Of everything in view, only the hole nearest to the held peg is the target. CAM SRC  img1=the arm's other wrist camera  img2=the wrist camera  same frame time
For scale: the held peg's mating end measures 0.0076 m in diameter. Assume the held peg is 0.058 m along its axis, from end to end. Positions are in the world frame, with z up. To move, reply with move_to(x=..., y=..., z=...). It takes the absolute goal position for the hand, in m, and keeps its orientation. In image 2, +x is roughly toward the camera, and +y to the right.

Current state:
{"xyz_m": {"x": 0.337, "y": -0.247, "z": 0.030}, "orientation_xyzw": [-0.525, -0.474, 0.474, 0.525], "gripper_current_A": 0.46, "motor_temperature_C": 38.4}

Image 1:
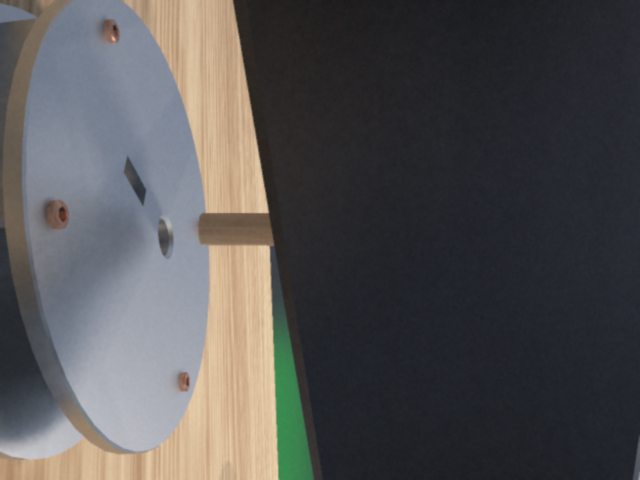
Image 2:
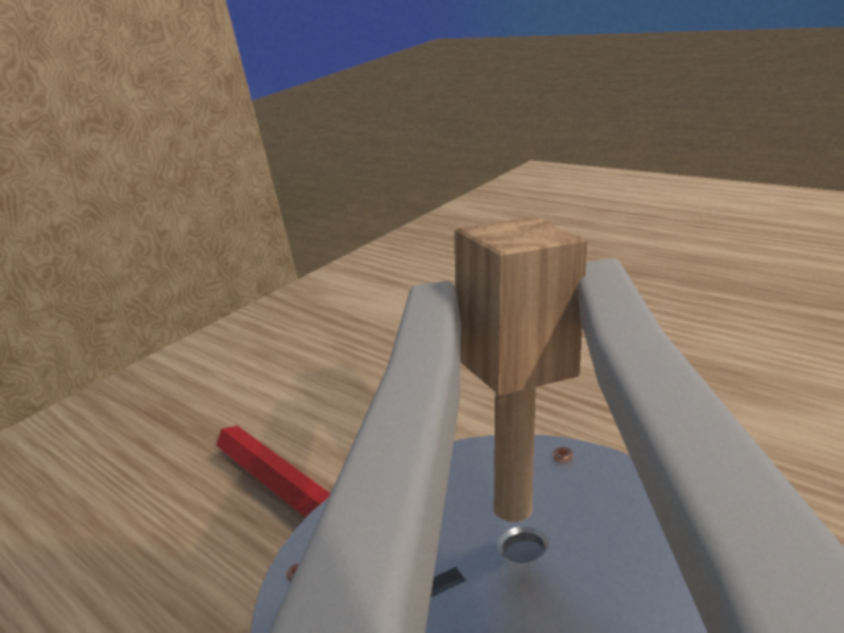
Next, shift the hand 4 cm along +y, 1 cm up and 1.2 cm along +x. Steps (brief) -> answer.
Now at {"x": 0.337, "y": -0.247, "z": 0.030}
Move by {"x": 0.012, "y": 0.040, "z": 0.010}
x: 0.337 + 0.012 = 0.349
y: -0.247 + 0.040 = -0.207
z: 0.030 + 0.010 = 0.040
=> move_to(x=0.349, y=-0.207, z=0.040)
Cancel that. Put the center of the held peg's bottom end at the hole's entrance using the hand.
move_to(x=0.337, y=-0.246, z=0.022)
